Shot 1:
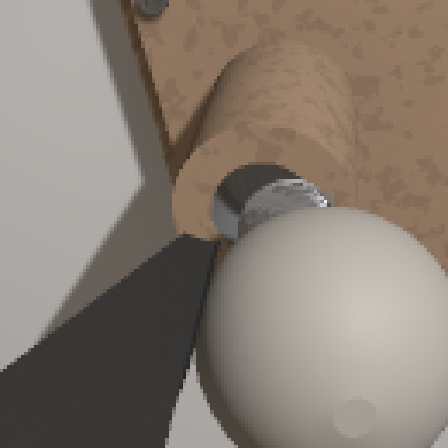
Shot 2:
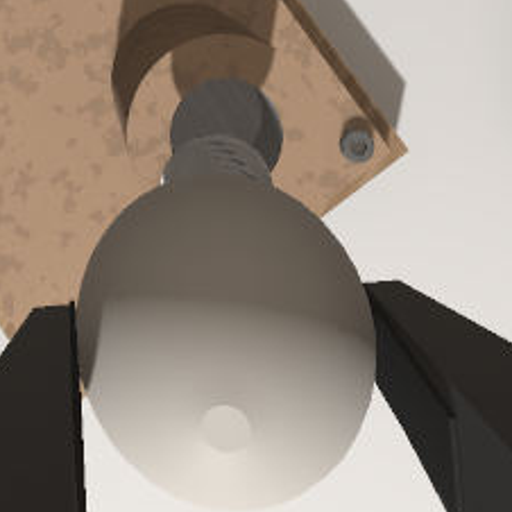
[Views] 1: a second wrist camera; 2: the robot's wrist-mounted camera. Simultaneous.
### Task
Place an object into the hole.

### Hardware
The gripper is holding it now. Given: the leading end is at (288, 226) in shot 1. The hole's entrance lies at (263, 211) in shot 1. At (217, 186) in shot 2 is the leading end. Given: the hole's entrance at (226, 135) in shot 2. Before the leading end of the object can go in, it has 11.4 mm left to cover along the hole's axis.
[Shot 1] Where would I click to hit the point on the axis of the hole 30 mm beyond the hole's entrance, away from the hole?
(246, 305)
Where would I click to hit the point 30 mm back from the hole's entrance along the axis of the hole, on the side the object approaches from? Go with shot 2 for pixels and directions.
(264, 189)
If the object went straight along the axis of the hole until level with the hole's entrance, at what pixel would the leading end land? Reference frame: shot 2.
(206, 166)
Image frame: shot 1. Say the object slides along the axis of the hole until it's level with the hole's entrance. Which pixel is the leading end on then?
(292, 195)
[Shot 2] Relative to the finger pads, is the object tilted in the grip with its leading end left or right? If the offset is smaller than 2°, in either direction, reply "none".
Right
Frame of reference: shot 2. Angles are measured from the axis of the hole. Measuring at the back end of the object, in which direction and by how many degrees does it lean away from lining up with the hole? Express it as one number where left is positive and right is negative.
+8°
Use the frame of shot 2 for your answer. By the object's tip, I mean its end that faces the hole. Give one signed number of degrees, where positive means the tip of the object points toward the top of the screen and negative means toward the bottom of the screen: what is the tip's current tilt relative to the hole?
9
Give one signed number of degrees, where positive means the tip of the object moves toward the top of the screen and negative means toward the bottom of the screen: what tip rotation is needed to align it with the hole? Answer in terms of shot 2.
-9
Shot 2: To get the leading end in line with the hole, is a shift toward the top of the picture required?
Yes
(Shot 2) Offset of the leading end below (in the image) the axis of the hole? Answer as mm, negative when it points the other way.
4.8
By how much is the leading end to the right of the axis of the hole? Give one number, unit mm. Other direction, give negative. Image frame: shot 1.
4.4
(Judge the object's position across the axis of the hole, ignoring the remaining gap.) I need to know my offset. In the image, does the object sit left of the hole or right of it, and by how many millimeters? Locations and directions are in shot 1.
Right of it, 4.4 mm
